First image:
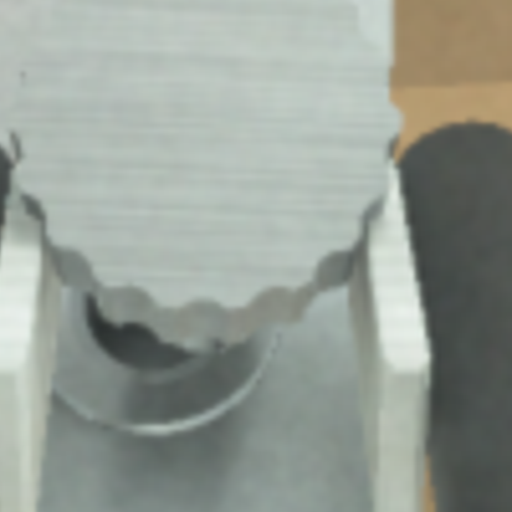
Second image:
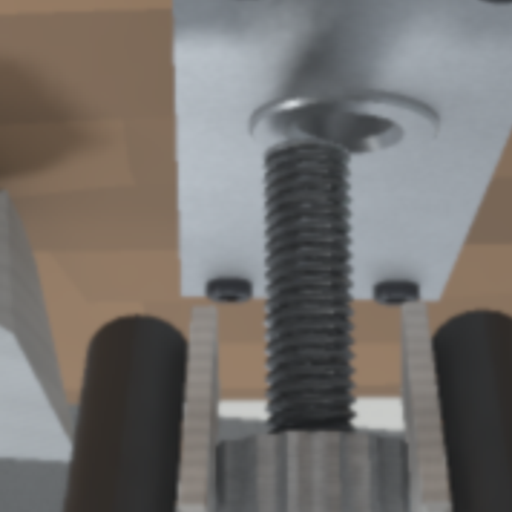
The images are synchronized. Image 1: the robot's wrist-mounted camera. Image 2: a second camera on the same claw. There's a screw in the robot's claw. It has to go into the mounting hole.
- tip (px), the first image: (204, 294)
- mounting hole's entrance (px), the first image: (151, 301)
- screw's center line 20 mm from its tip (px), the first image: (204, 205)
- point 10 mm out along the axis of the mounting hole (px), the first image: (150, 259)
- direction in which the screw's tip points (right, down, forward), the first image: [0.00, 0.26, 0.96]
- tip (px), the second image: (306, 153)
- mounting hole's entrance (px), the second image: (344, 134)
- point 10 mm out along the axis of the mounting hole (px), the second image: (344, 241)
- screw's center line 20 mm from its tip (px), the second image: (310, 372)
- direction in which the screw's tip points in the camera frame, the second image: [-0.01, -0.94, 0.35]
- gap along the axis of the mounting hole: 1.8 mm
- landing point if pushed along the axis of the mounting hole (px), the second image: (306, 134)
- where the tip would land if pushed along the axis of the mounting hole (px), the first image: (204, 301)
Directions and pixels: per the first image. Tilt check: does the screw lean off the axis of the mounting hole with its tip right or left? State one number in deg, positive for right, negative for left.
1.0
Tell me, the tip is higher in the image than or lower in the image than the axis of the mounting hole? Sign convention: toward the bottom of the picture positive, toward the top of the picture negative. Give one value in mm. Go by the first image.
0.0
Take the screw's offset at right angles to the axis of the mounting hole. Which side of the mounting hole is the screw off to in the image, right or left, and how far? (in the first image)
Right, 3.4 mm
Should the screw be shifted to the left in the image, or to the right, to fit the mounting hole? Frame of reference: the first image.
It should be shifted to the left.
